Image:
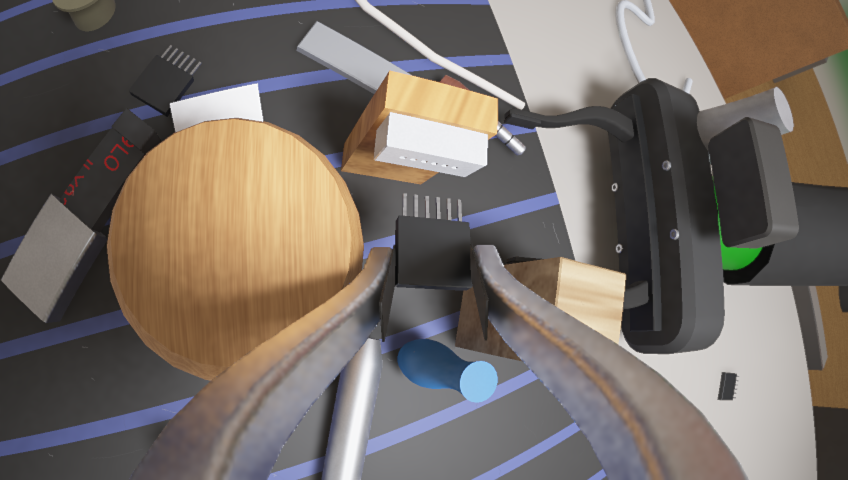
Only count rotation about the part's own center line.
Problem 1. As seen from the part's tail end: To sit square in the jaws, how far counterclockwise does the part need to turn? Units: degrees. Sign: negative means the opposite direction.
18

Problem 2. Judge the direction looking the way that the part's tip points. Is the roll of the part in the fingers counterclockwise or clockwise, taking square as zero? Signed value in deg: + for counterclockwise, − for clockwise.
-18
